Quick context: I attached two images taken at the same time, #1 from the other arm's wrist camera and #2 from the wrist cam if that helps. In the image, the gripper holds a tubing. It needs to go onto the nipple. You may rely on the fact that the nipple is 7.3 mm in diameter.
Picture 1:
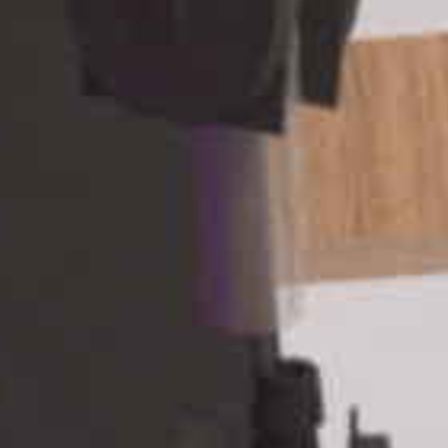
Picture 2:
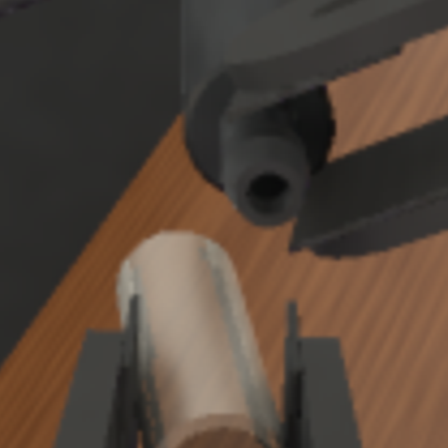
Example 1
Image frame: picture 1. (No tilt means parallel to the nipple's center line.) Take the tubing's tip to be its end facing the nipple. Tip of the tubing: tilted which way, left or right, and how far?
4° to the right
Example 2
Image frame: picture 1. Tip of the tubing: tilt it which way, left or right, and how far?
4° to the left
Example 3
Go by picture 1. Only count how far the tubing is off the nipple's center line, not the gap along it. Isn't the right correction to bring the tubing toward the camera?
Yes
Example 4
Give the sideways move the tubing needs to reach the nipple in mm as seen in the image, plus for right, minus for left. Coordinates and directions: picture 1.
+3.6 mm
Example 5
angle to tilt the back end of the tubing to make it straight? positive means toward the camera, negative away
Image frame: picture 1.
-3°
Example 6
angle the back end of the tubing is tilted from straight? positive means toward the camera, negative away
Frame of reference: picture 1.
+3°
